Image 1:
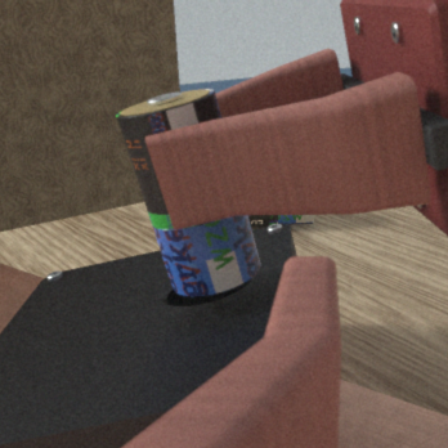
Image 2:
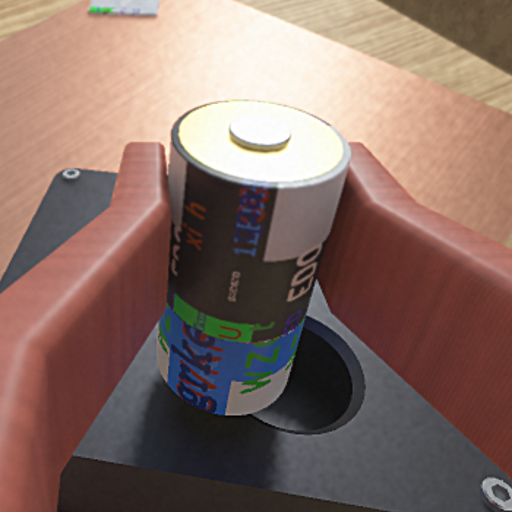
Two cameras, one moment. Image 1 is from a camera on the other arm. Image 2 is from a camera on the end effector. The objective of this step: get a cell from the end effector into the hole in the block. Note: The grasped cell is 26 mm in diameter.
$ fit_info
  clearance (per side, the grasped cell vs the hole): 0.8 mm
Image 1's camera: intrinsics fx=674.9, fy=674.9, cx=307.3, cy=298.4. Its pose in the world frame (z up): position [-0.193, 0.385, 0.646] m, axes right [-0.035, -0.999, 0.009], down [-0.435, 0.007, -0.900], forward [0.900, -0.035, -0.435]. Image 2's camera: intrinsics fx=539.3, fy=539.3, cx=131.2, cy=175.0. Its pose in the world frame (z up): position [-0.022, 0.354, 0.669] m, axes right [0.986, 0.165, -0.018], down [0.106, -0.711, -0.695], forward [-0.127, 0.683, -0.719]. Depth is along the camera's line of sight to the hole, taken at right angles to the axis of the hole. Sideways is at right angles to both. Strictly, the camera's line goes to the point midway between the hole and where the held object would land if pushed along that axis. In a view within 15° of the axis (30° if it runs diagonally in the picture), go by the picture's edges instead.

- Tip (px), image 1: (217, 275)
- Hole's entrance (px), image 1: (207, 282)
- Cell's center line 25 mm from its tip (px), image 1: (192, 193)
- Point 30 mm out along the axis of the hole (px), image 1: (179, 191)
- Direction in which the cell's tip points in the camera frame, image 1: [0.21, 0.88, 0.43]
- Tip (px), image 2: (221, 356)
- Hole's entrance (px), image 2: (286, 364)
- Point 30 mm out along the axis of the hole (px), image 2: (316, 258)
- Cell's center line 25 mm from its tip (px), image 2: (237, 262)
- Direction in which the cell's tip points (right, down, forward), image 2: [-0.02, 0.83, 0.55]
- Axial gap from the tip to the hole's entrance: 7 mm
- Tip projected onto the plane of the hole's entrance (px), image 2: (217, 379)
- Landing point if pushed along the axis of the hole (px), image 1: (223, 297)

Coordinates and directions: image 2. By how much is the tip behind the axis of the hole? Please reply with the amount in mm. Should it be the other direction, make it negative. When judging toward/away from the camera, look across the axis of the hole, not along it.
-9

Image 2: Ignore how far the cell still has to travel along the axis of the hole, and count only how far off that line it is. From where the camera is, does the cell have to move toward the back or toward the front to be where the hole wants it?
back
